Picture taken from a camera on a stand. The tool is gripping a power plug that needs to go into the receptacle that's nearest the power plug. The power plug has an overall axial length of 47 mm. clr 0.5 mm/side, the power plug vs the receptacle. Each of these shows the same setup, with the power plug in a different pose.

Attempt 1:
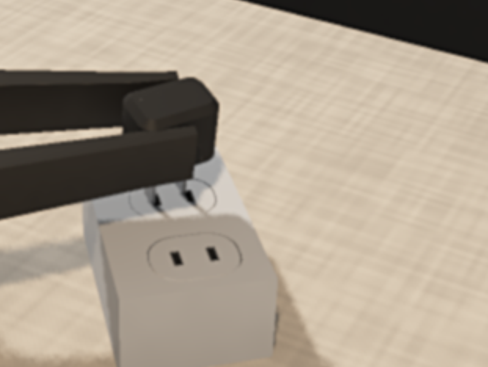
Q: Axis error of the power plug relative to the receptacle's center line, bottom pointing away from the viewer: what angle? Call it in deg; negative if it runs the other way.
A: 11.1
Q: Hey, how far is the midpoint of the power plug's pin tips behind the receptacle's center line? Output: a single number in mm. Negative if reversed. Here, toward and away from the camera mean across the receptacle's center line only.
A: 0.5
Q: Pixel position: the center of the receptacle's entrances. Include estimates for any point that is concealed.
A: (172, 198)
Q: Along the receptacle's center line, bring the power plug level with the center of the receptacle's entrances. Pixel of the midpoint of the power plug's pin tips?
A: (164, 197)
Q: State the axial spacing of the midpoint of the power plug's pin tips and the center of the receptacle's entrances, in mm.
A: 1.5

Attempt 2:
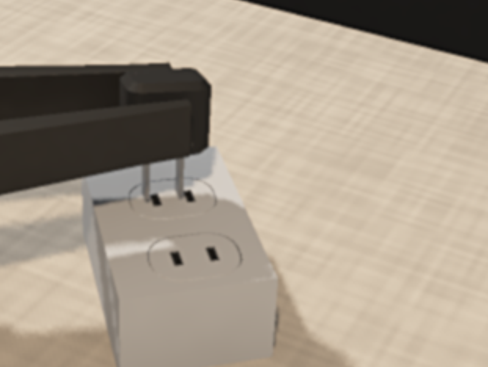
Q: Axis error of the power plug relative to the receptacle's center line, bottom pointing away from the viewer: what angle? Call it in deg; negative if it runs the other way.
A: -10.3
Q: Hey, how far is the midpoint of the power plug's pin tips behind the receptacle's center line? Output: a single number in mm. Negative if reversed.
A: 0.0
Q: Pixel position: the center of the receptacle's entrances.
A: (172, 198)
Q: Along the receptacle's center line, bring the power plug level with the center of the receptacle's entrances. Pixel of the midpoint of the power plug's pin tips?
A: (162, 197)
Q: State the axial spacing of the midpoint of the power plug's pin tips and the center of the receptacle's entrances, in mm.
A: 1.0

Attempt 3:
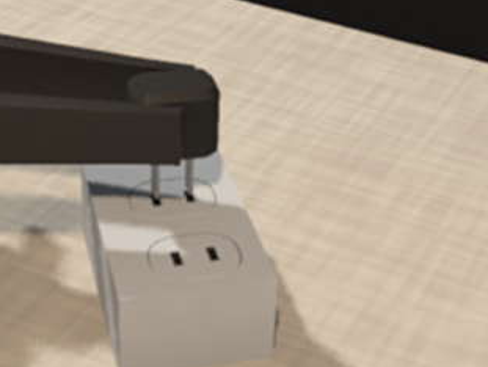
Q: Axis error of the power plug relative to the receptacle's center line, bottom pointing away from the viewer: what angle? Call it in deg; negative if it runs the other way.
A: 0.0
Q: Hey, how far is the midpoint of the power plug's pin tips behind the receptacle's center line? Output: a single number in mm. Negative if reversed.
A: 0.2
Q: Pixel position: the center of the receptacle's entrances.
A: (172, 198)
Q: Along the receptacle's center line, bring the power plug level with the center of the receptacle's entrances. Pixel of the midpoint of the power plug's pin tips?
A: (171, 197)
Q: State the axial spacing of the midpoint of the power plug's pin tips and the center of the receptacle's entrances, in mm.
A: 2.4

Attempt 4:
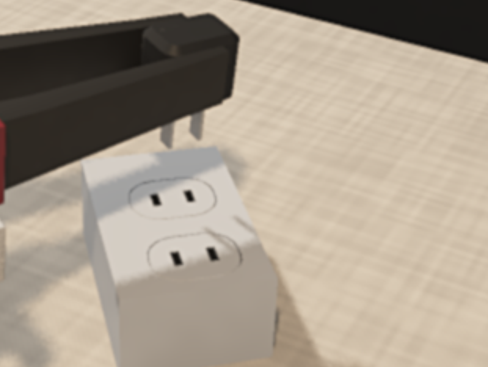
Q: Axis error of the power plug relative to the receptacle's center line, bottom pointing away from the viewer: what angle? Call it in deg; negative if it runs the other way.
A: 3.0
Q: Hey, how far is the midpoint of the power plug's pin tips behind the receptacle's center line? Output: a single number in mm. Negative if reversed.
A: 2.6
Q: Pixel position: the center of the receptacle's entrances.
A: (172, 198)
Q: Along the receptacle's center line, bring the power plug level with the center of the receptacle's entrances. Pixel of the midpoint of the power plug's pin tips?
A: (179, 194)
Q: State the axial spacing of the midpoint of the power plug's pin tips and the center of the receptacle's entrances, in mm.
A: 23.3

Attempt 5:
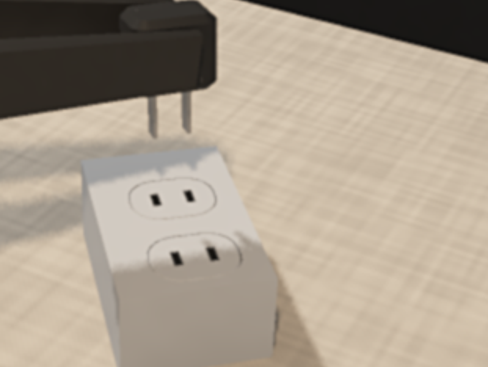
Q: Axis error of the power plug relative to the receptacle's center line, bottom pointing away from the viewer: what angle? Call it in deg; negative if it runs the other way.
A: -5.6
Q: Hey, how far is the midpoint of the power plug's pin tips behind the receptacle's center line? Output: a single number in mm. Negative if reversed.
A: -1.5
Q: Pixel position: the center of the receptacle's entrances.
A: (172, 198)
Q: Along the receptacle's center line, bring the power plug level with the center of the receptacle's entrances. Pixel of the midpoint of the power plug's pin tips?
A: (168, 200)
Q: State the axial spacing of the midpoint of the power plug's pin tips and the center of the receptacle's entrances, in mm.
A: 29.0
